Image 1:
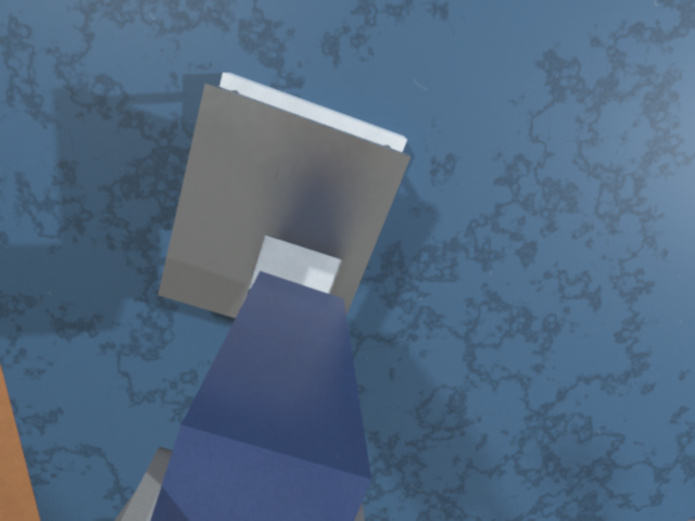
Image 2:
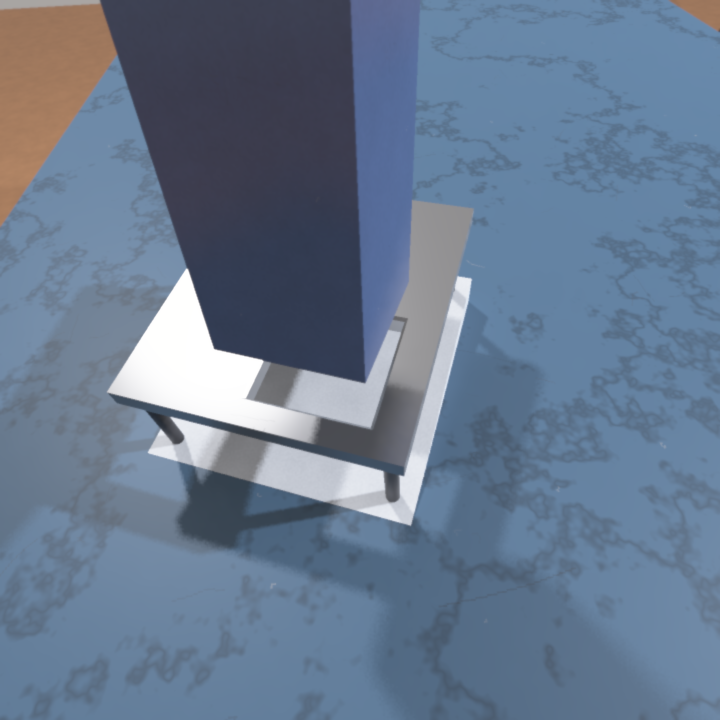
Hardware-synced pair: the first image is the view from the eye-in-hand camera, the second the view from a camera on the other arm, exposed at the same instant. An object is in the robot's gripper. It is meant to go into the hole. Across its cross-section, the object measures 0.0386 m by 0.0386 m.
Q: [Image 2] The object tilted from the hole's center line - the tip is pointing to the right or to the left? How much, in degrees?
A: 4° left

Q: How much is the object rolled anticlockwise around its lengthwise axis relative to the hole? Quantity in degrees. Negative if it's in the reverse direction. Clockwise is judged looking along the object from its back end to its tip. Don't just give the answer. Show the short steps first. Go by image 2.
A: Across its tip, its midline runs from (249, 301) to (389, 328)
Matched to the hole, that would run from (248, 301) to (389, 327)
So it's rolled about 1° clockwise
Final answer: -1

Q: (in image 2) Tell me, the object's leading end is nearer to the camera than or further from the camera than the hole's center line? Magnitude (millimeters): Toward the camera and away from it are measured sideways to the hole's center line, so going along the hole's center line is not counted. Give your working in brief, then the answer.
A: Image 2: tip at (316, 314), hole at (327, 356)
Image 1: tip at (288, 324), hole at (292, 282)
Let g be the gap along the axis, d the offset away from image 2's camera, and s the offset to the right in image 2
s ≈ -0.3 mm
In image 2 it looks 11.3 mm out along the axis: 0.58 g + 0.81 d = 11.3
In image 1 it looks 18.2 mm out along the axis: 0.45 g - 0.82 d - 0.36 s = 18.2
Solving: g = 28.5 mm, d = -6.4 mm
Final answer: 6.4 mm nearer

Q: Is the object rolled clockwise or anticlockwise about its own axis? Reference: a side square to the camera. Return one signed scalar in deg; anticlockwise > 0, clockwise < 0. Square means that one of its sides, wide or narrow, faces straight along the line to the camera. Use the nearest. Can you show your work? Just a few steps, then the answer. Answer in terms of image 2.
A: Across its tip, its midline runs from (249, 301) to (389, 328)
Square to the camera, that would run from (241, 322) to (390, 305)
So it's rolled about 26° clockwise
Final answer: -26

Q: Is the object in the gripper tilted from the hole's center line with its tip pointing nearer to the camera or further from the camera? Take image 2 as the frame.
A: Nearer

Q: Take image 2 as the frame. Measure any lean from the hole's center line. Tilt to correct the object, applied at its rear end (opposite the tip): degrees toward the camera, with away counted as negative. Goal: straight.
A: 9°

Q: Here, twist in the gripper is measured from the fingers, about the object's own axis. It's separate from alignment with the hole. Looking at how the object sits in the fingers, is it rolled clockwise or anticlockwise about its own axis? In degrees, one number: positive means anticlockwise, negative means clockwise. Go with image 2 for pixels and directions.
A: 0
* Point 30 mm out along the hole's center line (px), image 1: (285, 312)
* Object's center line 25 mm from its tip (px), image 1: (283, 346)
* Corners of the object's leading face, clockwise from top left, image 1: (259, 270), (343, 298), (314, 374), (233, 349)
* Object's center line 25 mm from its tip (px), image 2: (306, 228)
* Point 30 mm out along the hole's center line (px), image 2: (313, 291)
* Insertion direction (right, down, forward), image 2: [0.07, 0.56, 0.82]
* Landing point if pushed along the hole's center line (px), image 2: (330, 374)
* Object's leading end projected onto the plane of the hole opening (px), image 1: (294, 294)
